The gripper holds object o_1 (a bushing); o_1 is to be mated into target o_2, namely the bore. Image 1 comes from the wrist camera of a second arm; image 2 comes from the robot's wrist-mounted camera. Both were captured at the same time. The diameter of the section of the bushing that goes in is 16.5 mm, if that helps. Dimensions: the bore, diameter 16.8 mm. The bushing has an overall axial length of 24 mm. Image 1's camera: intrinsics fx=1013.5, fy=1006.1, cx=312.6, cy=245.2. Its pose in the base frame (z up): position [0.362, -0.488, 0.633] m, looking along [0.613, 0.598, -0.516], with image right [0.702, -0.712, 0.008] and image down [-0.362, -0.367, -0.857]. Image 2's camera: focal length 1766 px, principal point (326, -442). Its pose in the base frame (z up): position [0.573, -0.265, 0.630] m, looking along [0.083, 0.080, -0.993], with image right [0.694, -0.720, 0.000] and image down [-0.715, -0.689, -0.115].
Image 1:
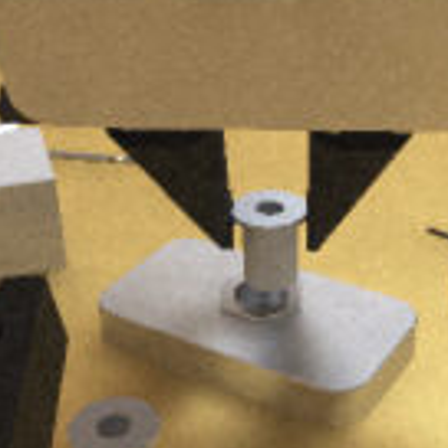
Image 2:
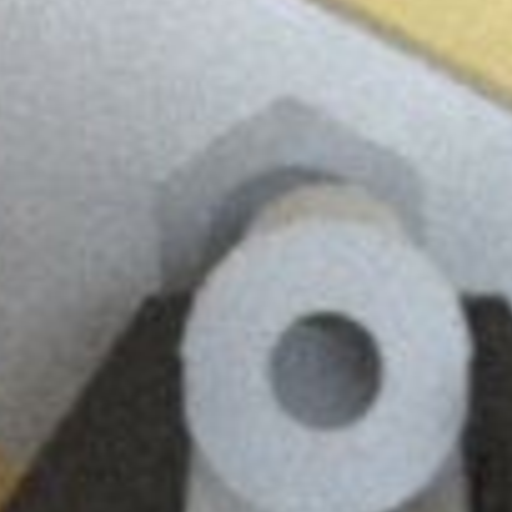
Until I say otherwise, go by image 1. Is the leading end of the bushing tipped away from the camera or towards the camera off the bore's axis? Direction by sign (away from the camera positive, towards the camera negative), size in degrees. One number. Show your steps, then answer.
If it were straight, the bushing would be seen about 57° from end-on
It's seen about 57° from end-on
Its tail end leans 57 - 57 = 0°
Answer: 0
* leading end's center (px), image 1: (270, 276)
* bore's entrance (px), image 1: (260, 292)
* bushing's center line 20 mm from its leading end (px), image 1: (270, 220)
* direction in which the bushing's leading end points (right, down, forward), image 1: [-0.01, 0.86, 0.52]
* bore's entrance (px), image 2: (291, 257)
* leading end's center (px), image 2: (326, 278)
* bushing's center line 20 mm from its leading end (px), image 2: (326, 352)
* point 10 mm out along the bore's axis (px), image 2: (289, 289)
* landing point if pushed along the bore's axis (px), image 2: (326, 260)
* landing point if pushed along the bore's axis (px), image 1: (271, 293)
